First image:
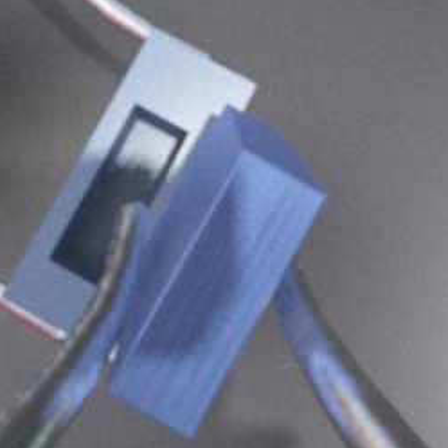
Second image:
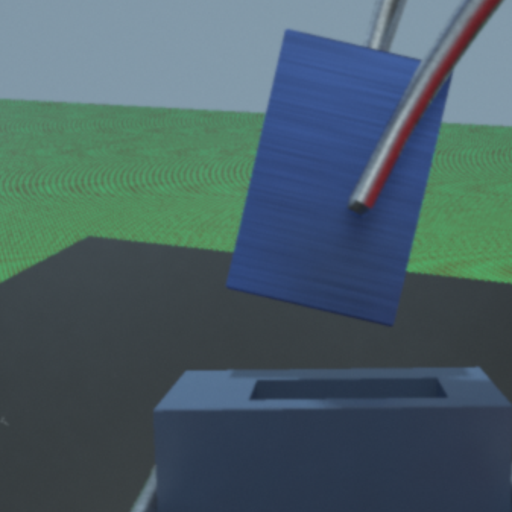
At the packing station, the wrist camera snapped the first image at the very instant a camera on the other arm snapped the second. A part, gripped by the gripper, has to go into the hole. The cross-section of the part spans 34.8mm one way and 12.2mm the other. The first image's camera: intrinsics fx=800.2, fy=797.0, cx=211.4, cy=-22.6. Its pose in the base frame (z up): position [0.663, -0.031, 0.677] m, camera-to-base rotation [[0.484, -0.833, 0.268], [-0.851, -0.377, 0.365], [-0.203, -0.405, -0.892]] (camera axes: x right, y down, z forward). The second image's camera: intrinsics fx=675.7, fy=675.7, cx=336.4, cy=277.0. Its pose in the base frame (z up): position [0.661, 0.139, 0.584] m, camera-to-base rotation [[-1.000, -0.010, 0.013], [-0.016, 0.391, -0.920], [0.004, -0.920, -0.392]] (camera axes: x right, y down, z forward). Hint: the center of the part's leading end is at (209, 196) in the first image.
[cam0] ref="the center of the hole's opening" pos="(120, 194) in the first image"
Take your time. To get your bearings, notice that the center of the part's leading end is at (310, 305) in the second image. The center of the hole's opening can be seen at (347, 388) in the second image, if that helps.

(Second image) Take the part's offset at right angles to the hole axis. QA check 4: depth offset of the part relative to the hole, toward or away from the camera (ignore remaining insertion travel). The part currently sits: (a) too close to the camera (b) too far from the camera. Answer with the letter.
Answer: b
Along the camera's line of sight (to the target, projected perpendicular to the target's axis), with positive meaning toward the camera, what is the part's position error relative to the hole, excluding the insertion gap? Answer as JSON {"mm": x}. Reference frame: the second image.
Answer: {"mm": -16}
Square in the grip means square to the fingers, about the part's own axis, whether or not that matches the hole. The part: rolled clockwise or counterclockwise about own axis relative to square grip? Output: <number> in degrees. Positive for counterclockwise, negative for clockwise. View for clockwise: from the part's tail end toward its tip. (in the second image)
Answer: -29
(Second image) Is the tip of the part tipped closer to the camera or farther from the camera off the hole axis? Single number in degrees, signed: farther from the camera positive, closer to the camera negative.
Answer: -6
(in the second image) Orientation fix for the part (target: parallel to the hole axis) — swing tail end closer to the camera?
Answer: Yes
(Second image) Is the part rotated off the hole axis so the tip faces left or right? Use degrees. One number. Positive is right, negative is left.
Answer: -14
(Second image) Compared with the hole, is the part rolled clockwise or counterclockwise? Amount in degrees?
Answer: Clockwise, 2 degrees
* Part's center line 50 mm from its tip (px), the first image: (216, 284)
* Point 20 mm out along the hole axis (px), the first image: (114, 189)
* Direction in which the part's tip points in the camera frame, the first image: [-0.02, 0.04, 1.00]
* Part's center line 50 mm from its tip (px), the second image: (364, 74)
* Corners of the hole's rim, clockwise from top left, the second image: (256, 379), (437, 377), (448, 397), (248, 400)
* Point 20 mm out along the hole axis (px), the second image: (346, 283)
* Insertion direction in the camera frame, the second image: [0.01, 0.99, 0.12]
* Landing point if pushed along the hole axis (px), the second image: (311, 367)
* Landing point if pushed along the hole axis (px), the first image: (206, 198)
